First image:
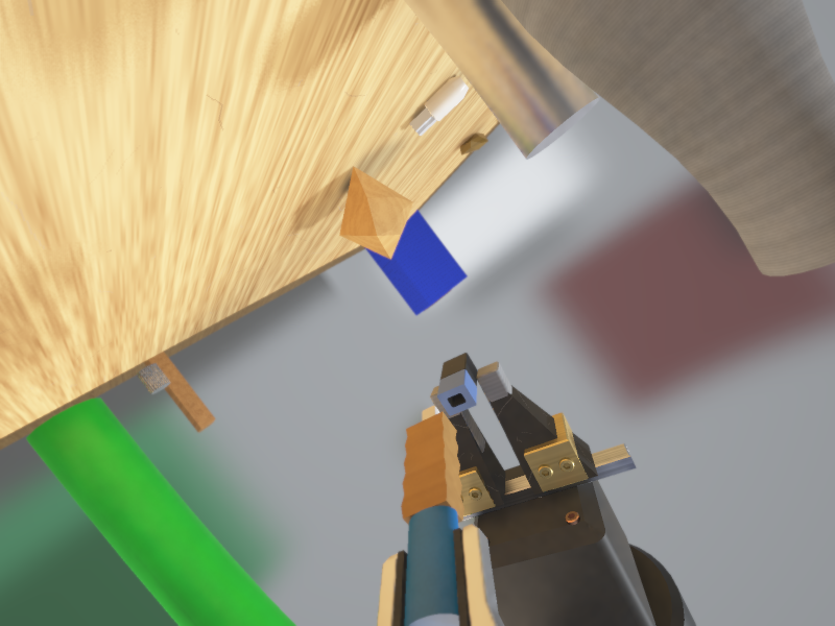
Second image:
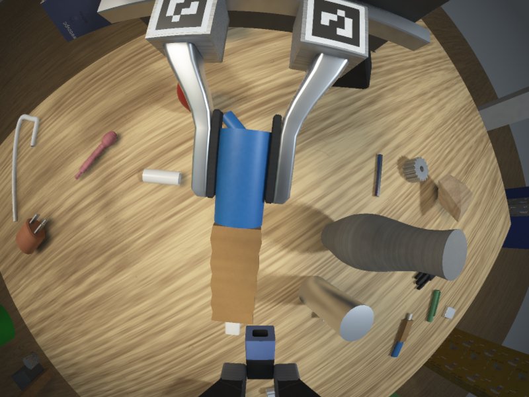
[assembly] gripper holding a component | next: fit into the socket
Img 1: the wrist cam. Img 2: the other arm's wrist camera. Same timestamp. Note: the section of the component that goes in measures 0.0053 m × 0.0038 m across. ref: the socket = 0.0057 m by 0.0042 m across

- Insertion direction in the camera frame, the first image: [0.14, -0.37, 0.92]
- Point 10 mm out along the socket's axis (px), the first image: (454, 417)
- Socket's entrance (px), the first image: (456, 400)
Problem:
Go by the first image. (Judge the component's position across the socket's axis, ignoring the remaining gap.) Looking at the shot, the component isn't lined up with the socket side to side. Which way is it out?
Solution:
Left
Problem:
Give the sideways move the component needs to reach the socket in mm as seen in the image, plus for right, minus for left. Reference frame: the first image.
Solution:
+8.2 mm
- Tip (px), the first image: (430, 411)
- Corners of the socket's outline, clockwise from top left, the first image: (446, 398), (461, 392), (467, 402), (452, 408)
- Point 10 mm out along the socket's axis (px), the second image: (260, 312)
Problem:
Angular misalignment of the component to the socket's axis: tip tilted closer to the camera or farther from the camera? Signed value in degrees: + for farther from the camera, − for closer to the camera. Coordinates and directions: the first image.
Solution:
-2
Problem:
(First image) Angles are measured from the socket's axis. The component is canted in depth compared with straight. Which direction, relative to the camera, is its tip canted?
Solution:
Toward the camera
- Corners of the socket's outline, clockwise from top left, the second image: (252, 329), (267, 329), (268, 336), (252, 336)
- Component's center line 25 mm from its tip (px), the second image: (234, 277)
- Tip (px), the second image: (232, 331)
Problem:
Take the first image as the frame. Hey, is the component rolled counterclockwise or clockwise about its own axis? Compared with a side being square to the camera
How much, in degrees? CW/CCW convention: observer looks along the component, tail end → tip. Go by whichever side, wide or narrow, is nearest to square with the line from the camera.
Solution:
30° counterclockwise
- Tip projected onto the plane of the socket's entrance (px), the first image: (431, 410)
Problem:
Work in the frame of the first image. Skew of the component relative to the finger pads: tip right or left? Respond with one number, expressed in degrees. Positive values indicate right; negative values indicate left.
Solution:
0
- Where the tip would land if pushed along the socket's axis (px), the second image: (232, 332)
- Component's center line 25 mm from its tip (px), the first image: (431, 465)
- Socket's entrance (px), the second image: (260, 333)
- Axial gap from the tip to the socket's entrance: 0.5 mm
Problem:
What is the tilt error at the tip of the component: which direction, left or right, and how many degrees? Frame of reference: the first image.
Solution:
Left, 8°
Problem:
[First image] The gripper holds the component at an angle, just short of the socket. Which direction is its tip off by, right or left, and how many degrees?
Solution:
Left, 8 degrees
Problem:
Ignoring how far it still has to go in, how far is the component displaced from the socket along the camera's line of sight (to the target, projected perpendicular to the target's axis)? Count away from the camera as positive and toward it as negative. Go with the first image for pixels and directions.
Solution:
+6.0 mm
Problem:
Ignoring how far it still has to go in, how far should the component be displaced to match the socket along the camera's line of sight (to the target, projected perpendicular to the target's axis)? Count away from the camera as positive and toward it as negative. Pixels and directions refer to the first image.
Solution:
-6.0 mm
